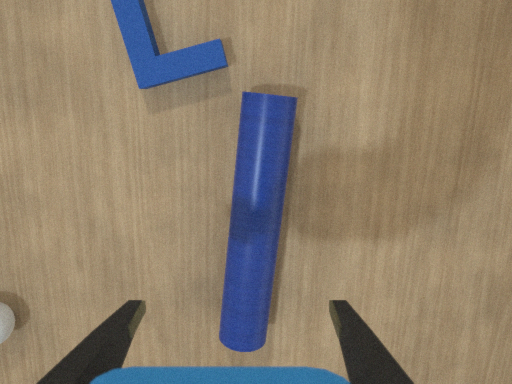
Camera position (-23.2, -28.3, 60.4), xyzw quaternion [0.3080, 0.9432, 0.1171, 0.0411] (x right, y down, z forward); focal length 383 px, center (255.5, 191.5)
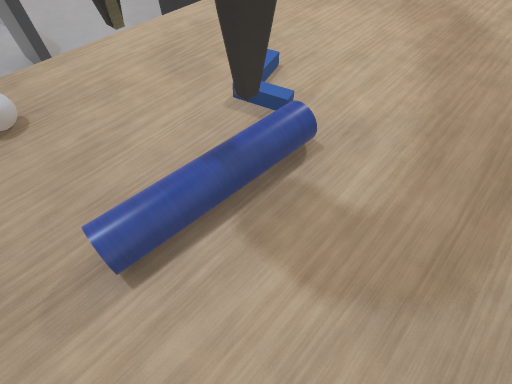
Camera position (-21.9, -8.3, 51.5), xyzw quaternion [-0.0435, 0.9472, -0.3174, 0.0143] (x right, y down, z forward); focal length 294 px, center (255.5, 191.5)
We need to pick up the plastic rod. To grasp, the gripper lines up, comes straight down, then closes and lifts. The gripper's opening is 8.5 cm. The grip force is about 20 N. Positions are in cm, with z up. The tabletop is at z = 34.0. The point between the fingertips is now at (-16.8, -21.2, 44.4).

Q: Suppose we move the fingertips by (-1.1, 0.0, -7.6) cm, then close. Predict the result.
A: It slips out of the fingers as they lift.

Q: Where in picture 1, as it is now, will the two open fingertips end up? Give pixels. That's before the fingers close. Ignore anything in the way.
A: (191, 233) and (322, 233)

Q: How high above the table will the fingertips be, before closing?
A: 2.9 cm

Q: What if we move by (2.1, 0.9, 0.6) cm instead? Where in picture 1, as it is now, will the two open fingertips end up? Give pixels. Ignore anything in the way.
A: (119, 350) and (303, 350)

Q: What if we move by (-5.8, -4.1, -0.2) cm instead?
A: (188, 160) and (388, 159)

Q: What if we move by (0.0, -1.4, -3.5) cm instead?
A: (147, 253) and (303, 252)

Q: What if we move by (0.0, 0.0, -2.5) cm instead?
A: (159, 280) and (320, 280)

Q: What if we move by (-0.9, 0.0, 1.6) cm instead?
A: (152, 313) and (354, 313)

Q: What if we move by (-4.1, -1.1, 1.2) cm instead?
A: (195, 249) and (401, 249)

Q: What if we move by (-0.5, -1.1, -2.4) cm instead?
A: (153, 259) and (317, 259)

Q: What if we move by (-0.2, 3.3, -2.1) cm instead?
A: (199, 326) and (358, 326)
